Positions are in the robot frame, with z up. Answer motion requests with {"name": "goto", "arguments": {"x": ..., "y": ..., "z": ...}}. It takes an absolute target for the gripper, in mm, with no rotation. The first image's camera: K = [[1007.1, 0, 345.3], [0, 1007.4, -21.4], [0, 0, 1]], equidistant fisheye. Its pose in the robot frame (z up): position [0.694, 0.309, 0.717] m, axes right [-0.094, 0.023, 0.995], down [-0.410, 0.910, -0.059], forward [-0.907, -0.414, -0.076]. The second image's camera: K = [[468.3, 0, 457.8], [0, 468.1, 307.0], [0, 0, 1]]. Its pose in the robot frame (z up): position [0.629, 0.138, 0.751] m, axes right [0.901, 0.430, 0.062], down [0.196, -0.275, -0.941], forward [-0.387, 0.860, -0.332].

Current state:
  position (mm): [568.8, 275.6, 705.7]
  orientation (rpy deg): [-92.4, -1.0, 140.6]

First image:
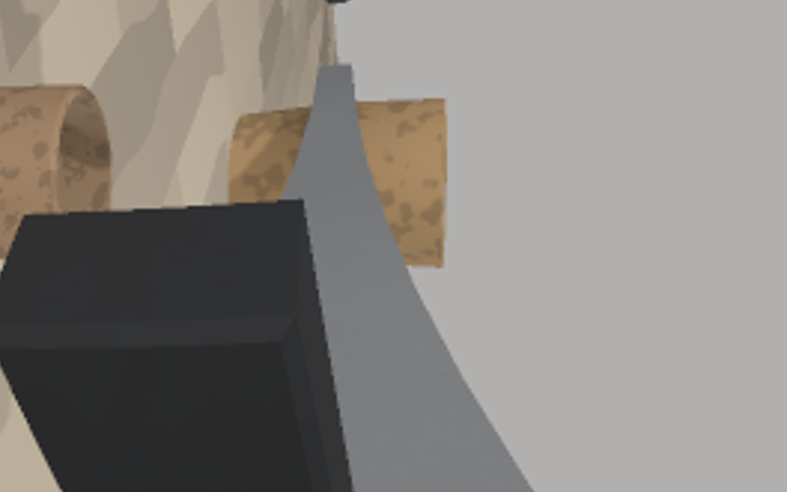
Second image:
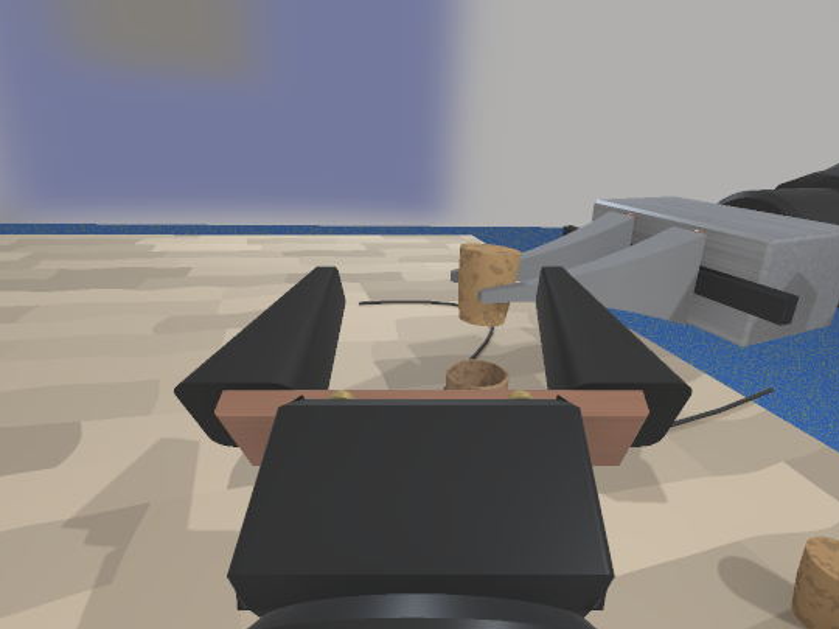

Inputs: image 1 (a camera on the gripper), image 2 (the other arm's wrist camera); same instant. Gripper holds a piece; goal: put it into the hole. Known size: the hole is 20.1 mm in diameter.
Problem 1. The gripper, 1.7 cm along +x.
{"name": "goto", "arguments": {"x": 585.8, "y": 275.6, "z": 705.7}}
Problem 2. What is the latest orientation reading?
[-92.4, -1.0, 140.6]
